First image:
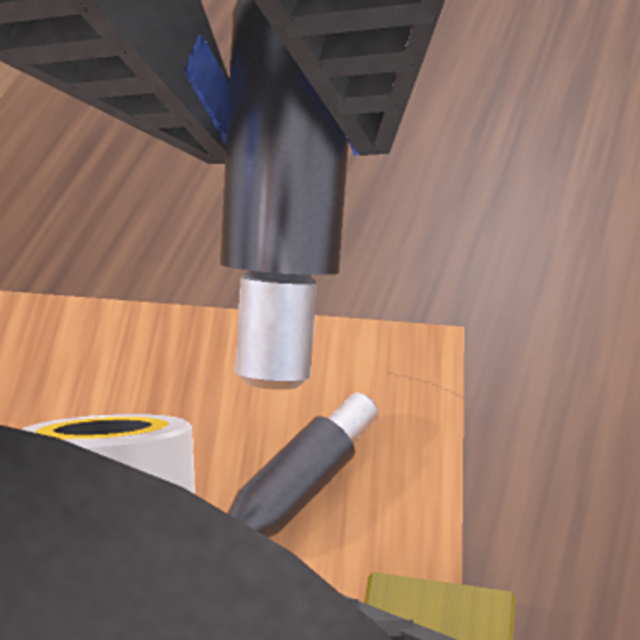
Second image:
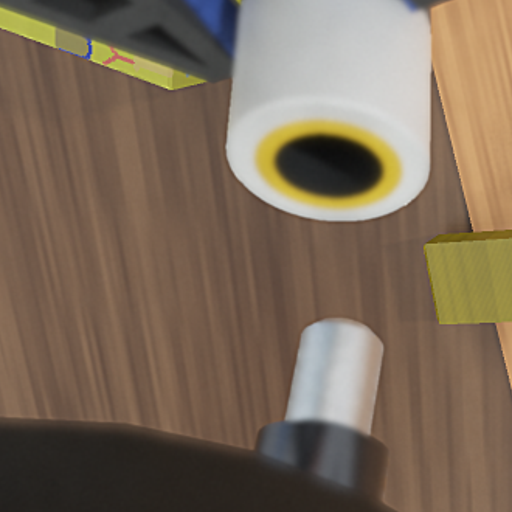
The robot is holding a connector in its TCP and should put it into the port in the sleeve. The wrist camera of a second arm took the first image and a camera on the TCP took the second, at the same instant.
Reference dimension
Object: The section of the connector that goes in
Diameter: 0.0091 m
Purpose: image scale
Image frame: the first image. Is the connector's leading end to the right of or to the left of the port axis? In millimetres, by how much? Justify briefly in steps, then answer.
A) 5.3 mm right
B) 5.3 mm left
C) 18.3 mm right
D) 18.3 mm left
Leading end at (272, 384), port at (103, 427)
Gap along the axis ≈ 0.5 mm
Pushed straight in, it lands at (272, 388)
Its miss has a component of 169.3 px to the right
Scale that way ≈ 9.23 px/mm
Offset = 169.3 / 9.23 = 18.3 mm
Final answer: C
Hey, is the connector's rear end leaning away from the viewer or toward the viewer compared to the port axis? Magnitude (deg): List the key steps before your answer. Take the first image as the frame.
If it were straight, the connector would be seen about 83° from end-on
It's seen about 80° from end-on
Its rear end leans 83 - 80 = 3° toward the viewer, so its leading end points away from the viewer
Final answer: 3 deg toward
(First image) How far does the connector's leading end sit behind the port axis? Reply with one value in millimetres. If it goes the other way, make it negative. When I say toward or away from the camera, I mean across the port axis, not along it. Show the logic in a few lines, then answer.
The first image: leading end at (272, 384), port at (103, 427)
The second image: leading end at (344, 331), port at (329, 167)
Let g be the gap along the axis, d the offset away from the first image's camera, and s the offset to the right in the first image
s ≈ 18.4 mm
In the first image it looks 3.9 mm out along the axis: 0.99 g + 0.16 d - 0.01 s = 3.9
In the second image it looks 2.7 mm across the axis (right is positive): 0.69 d - 0.72 s = 2.7
Solving: g = 0.4 mm, d = 23.1 mm
Final answer: 23.1
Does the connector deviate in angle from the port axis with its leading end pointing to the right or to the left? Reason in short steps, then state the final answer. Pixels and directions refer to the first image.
Leading end at (272, 384)
30 mm back along its center line: (288, 129)
If it were straight, that would be at (261, 129)
The difference has a component of 25.1 px to the right
At about 8.62 px/mm, that's 25.1 / 8.62 = 2.9 mm
Its rear end leans asin(2.9 / 30) = 6° that way, so its leading end points to the left
Final answer: left
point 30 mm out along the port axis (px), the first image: (81, 110)
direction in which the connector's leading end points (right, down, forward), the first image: [-0.08, 0.97, 0.21]
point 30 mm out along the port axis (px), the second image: (311, 496)
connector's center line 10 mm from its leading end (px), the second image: (330, 412)
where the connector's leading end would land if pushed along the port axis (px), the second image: (345, 327)
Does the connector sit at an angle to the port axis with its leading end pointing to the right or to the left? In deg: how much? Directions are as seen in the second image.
7 deg right
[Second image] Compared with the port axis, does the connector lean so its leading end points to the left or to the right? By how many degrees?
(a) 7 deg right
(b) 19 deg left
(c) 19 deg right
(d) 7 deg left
a
